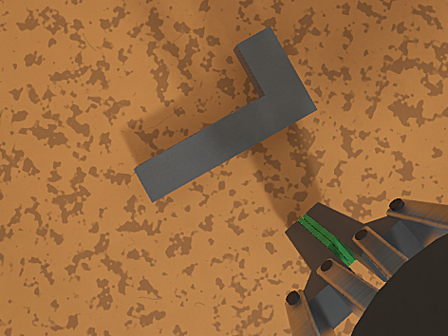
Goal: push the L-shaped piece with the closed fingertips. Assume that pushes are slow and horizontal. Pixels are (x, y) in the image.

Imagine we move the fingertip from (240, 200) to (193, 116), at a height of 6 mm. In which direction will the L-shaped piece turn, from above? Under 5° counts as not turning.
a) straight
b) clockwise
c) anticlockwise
b
